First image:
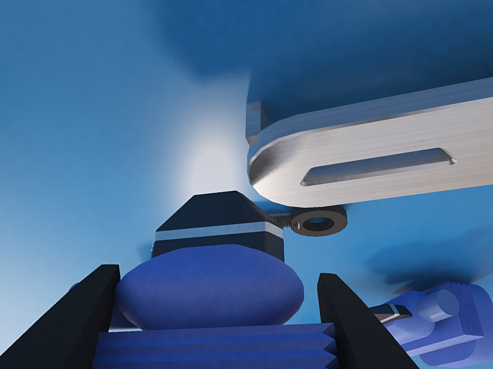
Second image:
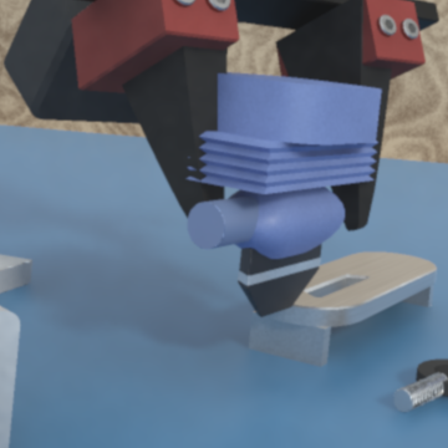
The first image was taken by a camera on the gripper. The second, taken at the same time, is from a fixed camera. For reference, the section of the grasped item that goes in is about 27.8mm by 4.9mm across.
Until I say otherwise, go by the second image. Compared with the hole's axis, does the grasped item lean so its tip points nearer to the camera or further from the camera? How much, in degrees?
0 degrees
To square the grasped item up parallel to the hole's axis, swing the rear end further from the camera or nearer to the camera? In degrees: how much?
0 degrees
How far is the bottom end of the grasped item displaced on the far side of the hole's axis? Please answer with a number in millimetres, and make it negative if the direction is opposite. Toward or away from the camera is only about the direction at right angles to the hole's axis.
-29.5
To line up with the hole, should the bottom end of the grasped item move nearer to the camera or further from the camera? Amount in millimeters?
29.5 mm further
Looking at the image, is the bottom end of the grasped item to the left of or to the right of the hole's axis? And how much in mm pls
14.1 mm left
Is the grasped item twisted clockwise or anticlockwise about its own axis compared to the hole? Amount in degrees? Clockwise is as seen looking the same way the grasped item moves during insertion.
4 degrees clockwise
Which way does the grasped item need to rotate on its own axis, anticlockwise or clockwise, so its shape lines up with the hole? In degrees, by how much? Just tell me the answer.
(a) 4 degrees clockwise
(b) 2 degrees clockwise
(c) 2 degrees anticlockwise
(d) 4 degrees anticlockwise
d
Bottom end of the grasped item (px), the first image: (215, 195)
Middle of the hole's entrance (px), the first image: (374, 167)
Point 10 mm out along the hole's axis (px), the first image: (383, 213)
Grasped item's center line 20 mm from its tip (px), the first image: (209, 286)
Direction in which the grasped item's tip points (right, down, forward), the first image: [0.01, -0.84, 0.54]
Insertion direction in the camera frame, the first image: [0.01, -0.84, 0.54]
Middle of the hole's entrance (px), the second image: (336, 284)
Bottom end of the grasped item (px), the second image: (273, 311)
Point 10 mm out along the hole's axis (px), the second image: (340, 246)
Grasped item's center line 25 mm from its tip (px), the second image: (285, 200)
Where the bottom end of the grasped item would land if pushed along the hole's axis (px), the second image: (273, 311)
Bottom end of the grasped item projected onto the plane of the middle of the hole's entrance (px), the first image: (215, 194)
